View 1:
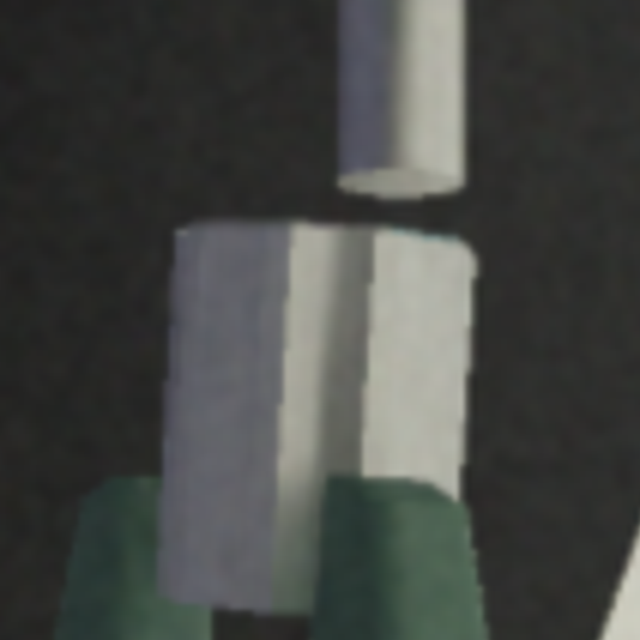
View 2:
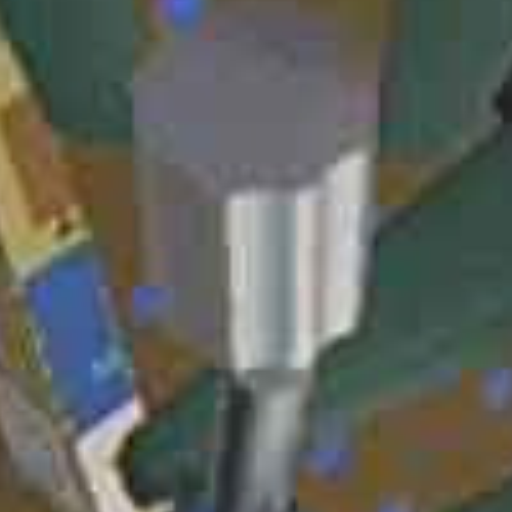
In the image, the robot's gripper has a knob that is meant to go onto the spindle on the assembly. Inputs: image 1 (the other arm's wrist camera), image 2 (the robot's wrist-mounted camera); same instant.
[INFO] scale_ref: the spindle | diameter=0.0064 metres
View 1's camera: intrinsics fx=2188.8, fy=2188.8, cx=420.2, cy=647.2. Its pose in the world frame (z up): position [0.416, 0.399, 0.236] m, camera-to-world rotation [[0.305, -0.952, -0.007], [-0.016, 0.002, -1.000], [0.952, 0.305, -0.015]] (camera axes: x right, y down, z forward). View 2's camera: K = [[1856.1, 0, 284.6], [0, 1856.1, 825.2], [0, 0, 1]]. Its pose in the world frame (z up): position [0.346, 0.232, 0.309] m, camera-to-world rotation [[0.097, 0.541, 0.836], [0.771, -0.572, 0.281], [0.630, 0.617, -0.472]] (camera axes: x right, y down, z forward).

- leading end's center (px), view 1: (326, 238)
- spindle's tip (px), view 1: (399, 182)
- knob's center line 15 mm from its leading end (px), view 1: (309, 534)
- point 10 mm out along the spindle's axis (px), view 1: (399, 377)
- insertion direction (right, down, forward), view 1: [0.00, -1.00, 0.00]
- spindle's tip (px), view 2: (269, 356)
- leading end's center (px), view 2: (259, 281)
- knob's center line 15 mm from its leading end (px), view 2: (256, 135)
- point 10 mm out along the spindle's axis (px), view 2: (283, 269)
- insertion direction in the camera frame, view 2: [-0.10, 0.33, 0.94]
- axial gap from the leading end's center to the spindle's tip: 3 mm
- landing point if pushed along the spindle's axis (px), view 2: (255, 308)
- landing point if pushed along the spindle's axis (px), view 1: (326, 176)
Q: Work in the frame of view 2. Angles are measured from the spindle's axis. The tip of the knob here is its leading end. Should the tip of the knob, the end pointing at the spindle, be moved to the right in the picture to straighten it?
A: No
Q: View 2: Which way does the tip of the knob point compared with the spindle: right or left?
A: Right
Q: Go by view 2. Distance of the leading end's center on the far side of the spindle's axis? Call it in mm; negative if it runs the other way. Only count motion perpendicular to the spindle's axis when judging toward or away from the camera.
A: 4
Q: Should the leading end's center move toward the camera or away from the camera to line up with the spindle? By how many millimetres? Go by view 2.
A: toward, 4 mm
